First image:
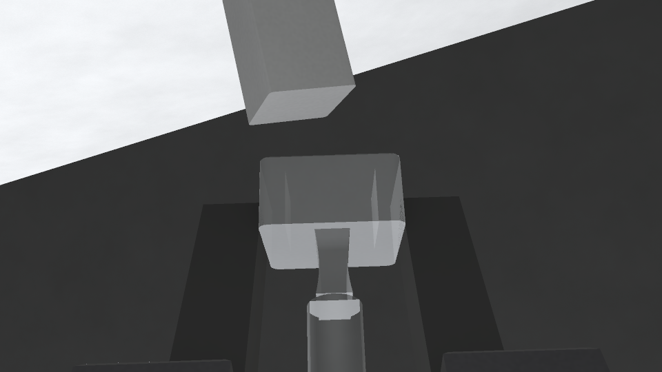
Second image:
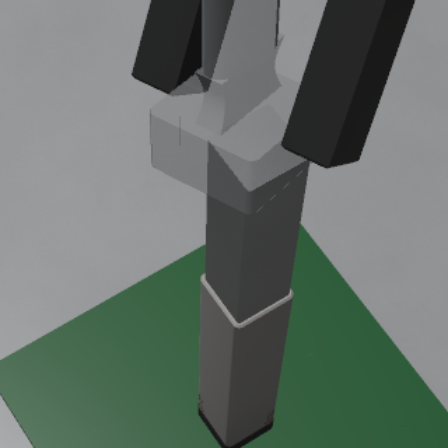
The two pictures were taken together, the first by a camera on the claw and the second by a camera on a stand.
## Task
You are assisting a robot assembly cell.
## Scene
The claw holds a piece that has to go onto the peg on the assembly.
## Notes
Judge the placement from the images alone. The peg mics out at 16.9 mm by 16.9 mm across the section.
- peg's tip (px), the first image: [300, 105]
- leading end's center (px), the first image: [330, 184]
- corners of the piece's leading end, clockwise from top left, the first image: [258, 156], [400, 152], [389, 207], [272, 211]
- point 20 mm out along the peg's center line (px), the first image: [324, 206]
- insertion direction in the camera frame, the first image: [-0.23, -0.96, 0.18]
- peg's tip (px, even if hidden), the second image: [259, 147]
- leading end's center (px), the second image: [237, 158]
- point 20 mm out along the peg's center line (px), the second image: [264, 93]
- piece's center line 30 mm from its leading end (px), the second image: [241, 34]
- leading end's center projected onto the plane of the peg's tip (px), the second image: [235, 193]
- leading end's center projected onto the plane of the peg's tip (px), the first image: [315, 121]
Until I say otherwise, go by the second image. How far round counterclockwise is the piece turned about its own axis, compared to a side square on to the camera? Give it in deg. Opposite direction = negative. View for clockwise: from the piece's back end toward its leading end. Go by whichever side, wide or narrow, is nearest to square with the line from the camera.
-35
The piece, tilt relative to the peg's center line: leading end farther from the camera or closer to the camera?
closer
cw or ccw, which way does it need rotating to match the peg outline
cw
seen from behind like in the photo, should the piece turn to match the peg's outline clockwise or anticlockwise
clockwise
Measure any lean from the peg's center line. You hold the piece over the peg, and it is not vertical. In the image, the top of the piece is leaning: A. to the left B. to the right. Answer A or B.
A
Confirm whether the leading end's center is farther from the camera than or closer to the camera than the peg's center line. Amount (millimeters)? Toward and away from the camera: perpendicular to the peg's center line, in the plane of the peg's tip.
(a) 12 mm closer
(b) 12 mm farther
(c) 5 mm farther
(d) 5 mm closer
a
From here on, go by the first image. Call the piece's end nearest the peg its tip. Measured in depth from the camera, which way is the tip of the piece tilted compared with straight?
Away from the camera
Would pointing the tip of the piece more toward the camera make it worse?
No
